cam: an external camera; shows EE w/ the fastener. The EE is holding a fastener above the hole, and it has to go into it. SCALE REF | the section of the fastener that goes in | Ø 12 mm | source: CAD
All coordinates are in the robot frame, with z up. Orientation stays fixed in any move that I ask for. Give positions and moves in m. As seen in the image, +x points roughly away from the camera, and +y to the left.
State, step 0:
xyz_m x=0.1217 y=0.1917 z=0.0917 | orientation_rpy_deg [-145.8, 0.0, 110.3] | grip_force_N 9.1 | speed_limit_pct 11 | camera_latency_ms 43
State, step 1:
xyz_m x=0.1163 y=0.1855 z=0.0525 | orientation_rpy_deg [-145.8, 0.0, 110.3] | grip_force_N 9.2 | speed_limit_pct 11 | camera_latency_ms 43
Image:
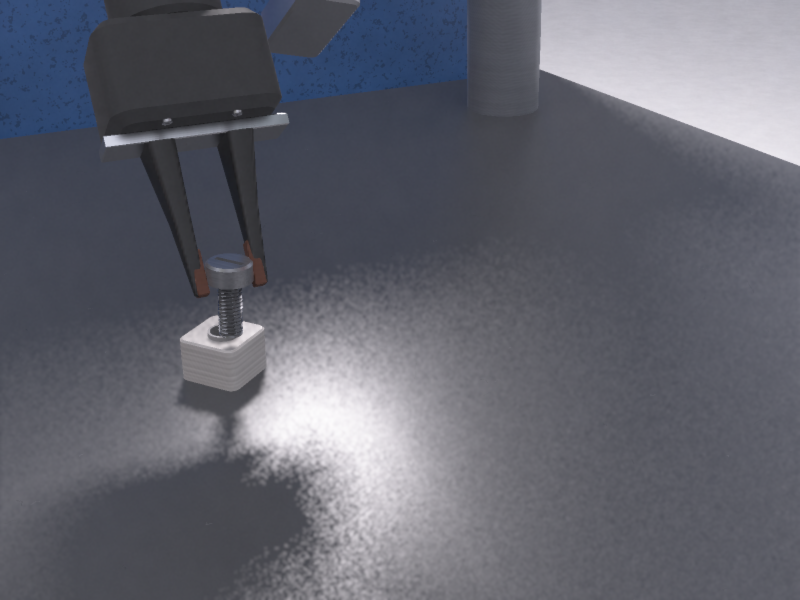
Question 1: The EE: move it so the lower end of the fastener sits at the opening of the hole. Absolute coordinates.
x=0.1278 y=0.1902 z=0.0488

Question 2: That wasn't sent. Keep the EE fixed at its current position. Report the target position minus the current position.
x=0.0000 y=0.0000 z=0.0000

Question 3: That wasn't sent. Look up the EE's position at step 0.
x=0.1217 y=0.1917 z=0.0917
